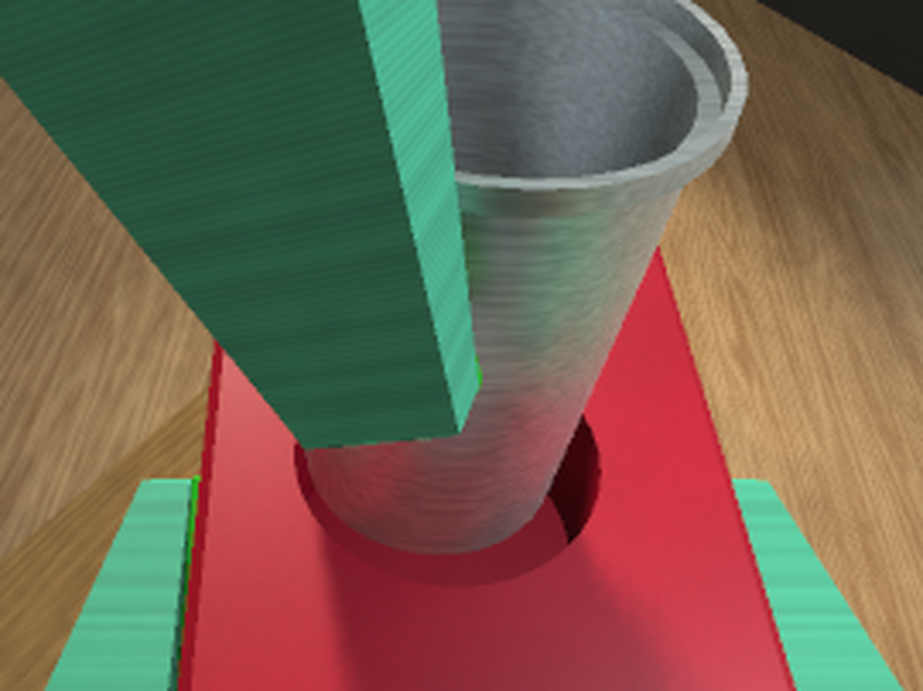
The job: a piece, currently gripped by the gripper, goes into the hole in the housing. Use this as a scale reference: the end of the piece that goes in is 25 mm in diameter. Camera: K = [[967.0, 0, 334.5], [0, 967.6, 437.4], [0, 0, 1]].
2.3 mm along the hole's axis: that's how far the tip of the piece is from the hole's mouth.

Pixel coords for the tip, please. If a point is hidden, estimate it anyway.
[428, 451]
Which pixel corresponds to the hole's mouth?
[446, 452]
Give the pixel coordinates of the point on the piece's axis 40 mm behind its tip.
[489, 93]
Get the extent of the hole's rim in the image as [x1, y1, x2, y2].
[294, 342, 600, 585]
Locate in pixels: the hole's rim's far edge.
[460, 343]
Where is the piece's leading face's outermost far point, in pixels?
[440, 366]
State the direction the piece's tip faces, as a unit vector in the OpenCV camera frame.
[-0.03, 0.64, 0.77]
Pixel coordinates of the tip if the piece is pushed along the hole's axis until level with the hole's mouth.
[426, 465]
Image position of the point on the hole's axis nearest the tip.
[448, 438]
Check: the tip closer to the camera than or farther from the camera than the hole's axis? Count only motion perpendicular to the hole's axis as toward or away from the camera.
closer
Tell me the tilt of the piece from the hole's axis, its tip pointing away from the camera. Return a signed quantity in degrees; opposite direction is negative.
-2
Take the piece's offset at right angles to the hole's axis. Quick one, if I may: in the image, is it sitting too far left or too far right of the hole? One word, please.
left
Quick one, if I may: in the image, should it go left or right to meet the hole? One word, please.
right
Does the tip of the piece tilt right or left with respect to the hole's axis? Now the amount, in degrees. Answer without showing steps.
left, 2°
